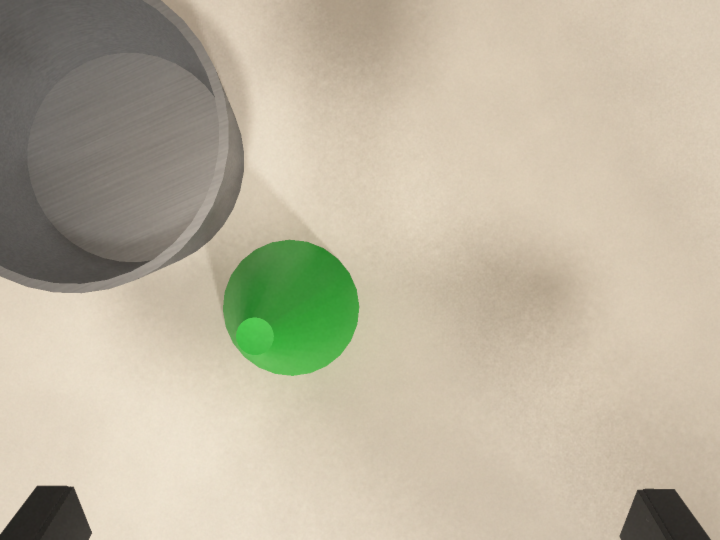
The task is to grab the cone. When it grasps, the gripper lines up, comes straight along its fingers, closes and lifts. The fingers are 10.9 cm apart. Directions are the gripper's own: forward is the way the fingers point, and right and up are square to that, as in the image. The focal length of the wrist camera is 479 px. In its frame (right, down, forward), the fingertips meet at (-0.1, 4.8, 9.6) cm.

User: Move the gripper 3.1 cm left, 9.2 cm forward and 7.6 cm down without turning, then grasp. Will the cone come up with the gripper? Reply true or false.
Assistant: false

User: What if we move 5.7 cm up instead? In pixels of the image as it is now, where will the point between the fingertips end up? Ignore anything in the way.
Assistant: (352, 256)

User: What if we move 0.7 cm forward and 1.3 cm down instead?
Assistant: (357, 523)

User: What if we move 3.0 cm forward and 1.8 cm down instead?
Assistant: (356, 455)

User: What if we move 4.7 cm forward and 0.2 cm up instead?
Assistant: (357, 358)

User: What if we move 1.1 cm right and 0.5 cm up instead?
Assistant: (408, 495)

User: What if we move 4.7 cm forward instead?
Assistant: (357, 364)
